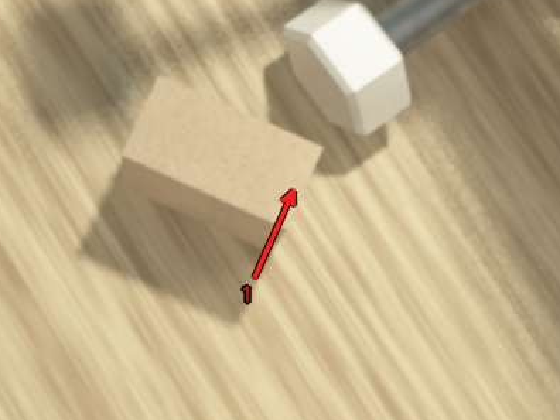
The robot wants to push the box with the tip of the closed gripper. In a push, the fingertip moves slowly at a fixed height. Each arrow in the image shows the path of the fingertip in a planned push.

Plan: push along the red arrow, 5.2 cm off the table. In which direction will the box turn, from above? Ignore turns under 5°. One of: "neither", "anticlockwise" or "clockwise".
anticlockwise
